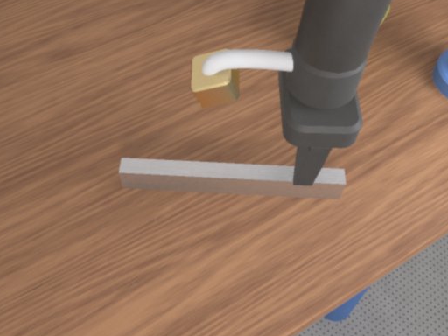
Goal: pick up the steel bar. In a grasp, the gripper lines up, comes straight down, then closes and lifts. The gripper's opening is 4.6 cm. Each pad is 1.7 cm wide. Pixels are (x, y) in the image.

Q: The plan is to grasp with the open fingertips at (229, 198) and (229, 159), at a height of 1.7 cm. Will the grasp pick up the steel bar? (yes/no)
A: yes
